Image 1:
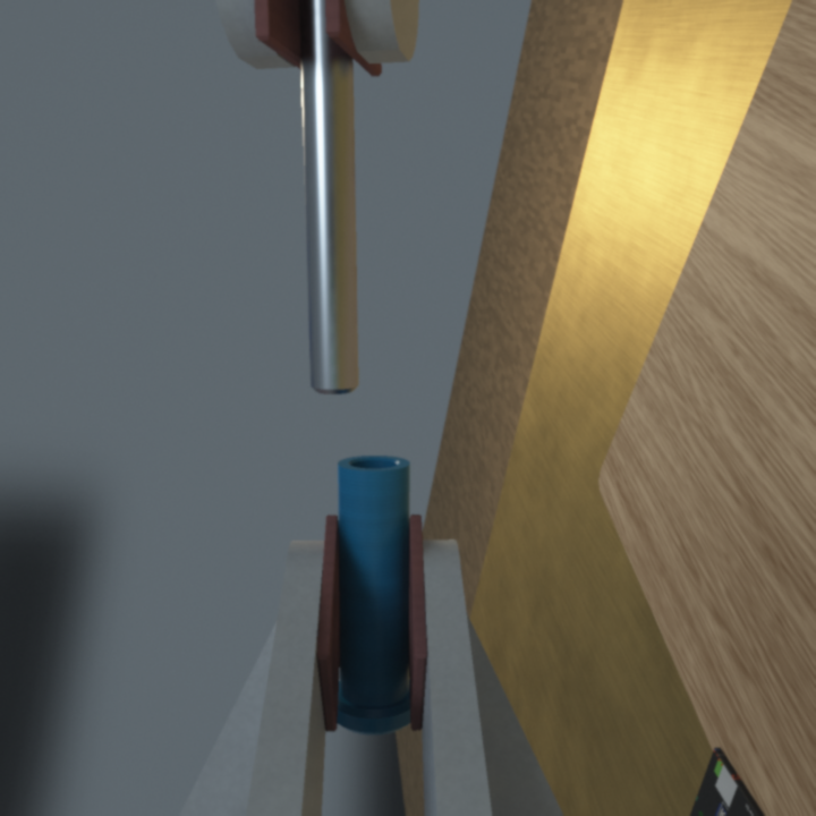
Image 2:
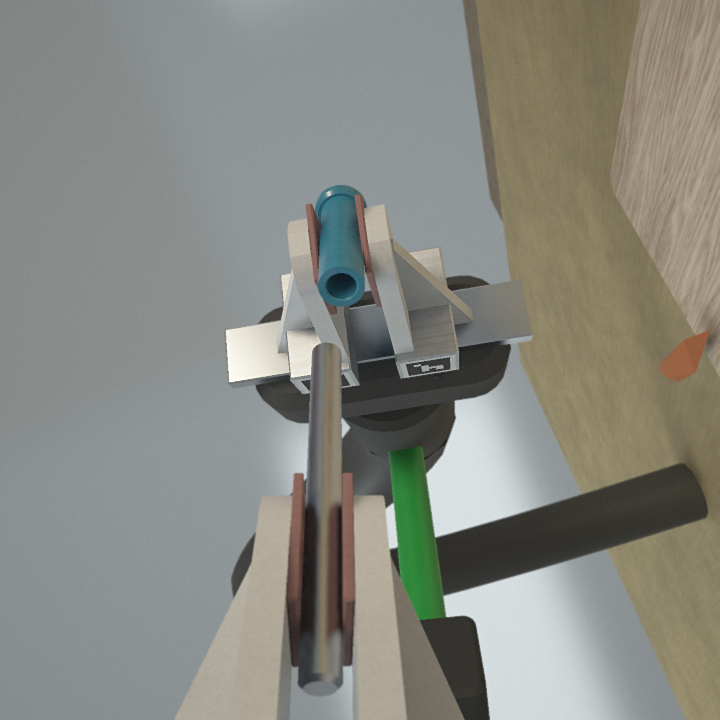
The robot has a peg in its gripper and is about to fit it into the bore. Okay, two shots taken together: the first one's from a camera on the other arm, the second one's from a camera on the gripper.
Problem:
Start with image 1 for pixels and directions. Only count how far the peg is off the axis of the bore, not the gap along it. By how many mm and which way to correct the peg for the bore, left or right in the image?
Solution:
5 mm right
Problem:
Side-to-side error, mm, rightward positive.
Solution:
-5 mm
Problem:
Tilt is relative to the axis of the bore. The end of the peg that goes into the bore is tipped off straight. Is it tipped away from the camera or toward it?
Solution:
away
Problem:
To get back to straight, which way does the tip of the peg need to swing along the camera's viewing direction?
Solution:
Toward the camera
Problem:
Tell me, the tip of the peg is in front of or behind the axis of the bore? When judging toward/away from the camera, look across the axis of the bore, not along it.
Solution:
in front
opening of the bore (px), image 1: (374, 462)
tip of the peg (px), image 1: (334, 391)
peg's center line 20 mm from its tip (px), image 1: (330, 218)
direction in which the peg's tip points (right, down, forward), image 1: [0.00, 0.98, 0.20]
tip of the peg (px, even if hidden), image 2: (326, 351)
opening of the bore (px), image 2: (341, 286)
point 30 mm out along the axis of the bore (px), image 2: (342, 385)
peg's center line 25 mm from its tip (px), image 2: (324, 448)
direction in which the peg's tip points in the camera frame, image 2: [-0.02, -0.66, 0.75]
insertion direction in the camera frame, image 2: [-0.02, -0.62, 0.78]
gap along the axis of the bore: 10 mm
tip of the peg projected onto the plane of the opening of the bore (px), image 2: (327, 320)
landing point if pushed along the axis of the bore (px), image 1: (335, 476)
